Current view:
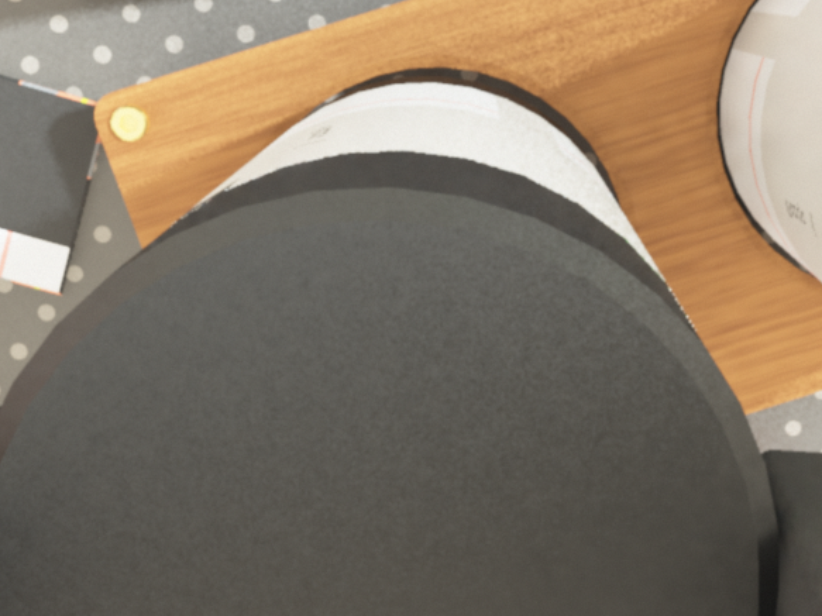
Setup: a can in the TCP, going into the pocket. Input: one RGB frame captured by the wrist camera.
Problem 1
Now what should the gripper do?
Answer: It's lined up and straight, so push it straight in.
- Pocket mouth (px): (436, 259)
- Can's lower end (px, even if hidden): (430, 266)
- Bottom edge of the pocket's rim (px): (439, 443)
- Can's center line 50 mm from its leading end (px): (416, 355)
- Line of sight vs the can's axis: 13 degrees
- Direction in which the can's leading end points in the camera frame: [-0.07, -0.16, 0.98]
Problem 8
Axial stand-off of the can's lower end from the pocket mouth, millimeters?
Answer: Unclear when looking along the axis: roughly 0 to 15 mm. A side view would settle it.
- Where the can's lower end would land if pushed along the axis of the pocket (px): (432, 254)
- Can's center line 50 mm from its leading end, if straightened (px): (414, 355)
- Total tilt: 0 degrees
